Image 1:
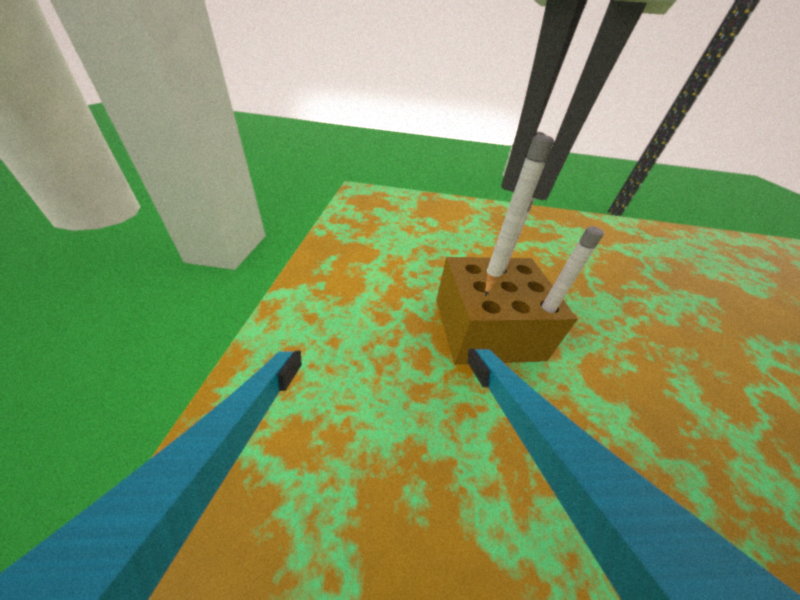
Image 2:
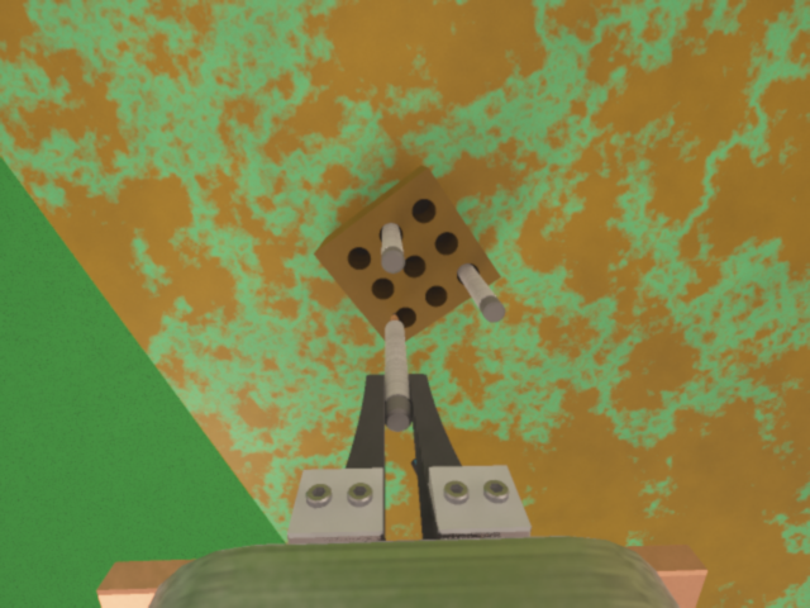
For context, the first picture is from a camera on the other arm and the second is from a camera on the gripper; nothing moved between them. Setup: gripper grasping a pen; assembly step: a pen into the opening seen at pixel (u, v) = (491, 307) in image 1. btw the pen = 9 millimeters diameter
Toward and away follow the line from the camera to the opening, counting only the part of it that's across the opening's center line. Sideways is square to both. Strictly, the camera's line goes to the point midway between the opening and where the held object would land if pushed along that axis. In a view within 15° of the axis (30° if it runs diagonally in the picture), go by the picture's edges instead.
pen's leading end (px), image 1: [485, 296]
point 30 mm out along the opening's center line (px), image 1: [506, 269]
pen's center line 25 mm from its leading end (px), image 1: [496, 265]
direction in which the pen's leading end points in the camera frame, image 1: [-0.07, 0.73, 0.68]
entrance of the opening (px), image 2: [405, 317]
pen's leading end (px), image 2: [394, 313]
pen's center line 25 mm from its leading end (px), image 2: [394, 332]
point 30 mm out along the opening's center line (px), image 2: [408, 340]
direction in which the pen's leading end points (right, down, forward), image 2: [-0.03, -0.35, 0.94]
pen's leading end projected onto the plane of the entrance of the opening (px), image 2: [394, 311]
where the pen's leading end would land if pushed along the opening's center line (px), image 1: [483, 300]
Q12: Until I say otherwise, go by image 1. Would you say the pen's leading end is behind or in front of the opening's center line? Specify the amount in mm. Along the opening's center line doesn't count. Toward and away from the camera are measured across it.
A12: behind, 4.2 mm
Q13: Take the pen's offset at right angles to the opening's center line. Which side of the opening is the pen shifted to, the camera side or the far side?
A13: The far side, 4.2 mm.
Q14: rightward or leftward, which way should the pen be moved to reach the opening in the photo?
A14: rightward
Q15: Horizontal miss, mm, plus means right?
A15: -6.0 mm
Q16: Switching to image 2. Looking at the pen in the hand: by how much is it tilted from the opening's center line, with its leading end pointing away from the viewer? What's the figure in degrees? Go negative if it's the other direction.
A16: -1
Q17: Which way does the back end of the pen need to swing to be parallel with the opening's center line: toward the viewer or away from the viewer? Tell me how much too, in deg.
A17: toward, 1°
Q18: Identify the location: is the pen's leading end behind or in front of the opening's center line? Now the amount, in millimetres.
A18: in front, 4.3 mm
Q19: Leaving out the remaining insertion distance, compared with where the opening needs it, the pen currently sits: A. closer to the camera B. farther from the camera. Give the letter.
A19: A
